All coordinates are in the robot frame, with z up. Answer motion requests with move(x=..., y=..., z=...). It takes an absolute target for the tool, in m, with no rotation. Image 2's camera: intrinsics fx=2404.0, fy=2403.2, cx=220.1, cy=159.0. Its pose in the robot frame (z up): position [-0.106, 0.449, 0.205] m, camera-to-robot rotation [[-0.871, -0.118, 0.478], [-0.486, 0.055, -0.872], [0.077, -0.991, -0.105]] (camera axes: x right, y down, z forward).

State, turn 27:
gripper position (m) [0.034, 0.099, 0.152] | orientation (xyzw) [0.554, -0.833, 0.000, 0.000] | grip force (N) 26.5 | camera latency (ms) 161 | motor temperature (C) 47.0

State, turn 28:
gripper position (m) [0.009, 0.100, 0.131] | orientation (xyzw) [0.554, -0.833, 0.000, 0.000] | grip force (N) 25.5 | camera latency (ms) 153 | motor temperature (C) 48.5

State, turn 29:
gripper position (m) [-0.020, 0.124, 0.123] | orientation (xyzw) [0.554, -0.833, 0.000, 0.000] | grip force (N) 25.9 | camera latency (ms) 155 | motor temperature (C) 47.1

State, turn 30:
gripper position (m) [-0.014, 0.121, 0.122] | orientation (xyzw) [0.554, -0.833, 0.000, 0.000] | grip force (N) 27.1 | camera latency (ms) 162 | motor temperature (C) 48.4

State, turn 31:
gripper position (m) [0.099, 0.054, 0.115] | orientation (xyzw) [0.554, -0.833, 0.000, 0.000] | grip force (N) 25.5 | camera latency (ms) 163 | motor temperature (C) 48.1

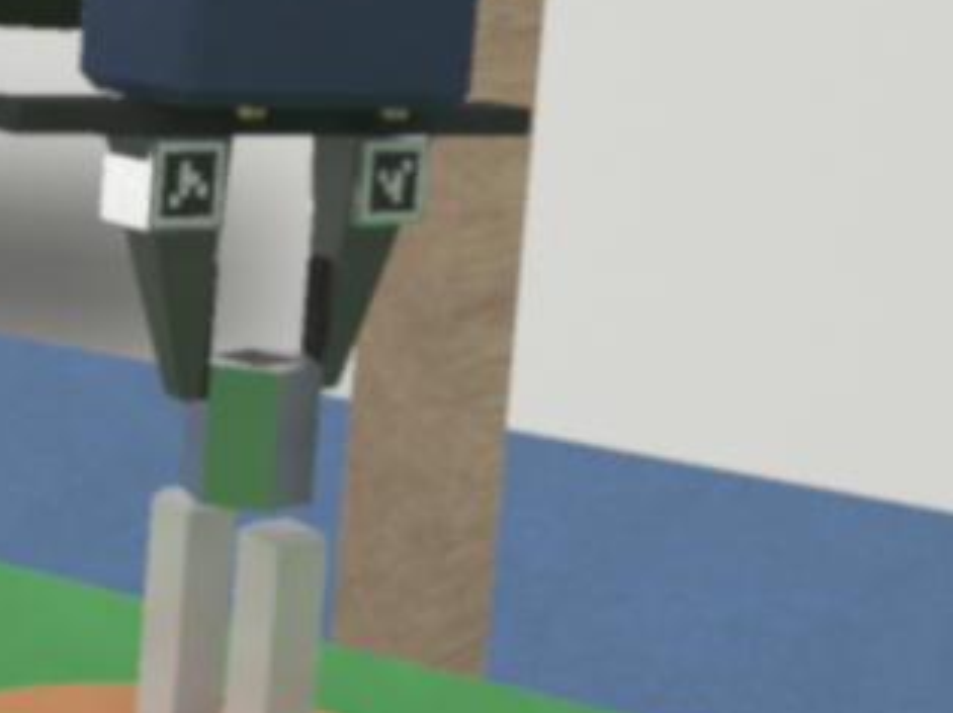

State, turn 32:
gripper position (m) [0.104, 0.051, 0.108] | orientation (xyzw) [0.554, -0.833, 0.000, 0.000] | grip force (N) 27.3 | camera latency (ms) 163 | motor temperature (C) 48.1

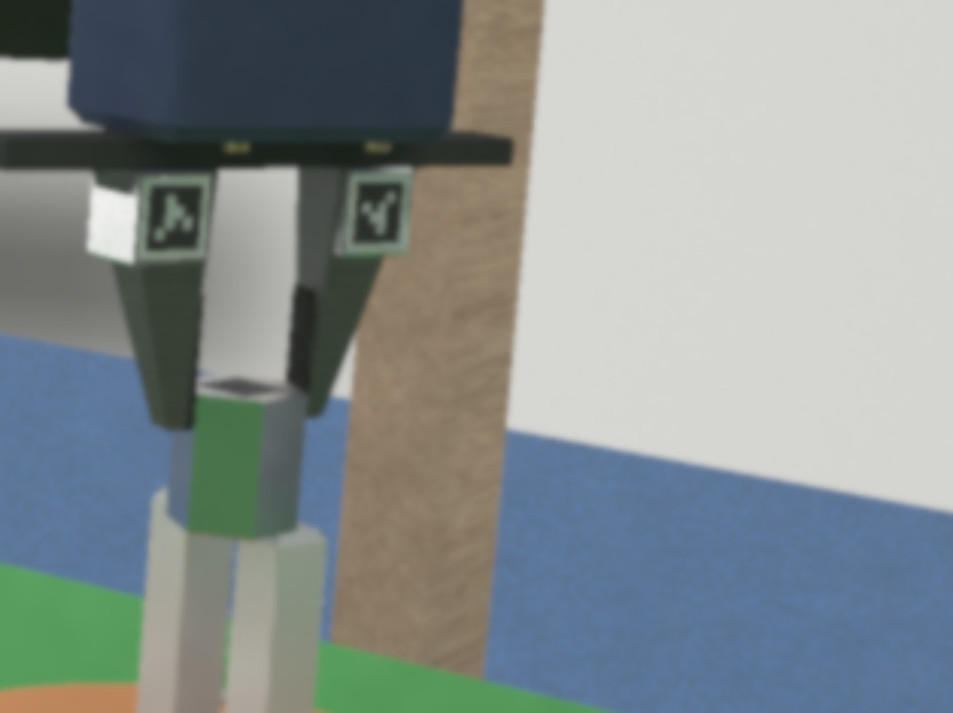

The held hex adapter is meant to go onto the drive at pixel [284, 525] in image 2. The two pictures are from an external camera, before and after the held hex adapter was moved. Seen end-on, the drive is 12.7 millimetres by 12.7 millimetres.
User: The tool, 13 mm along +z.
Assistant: move(x=0.104, y=0.051, z=0.121)
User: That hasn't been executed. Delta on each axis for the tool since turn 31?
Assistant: [0.005, -0.003, -0.007]
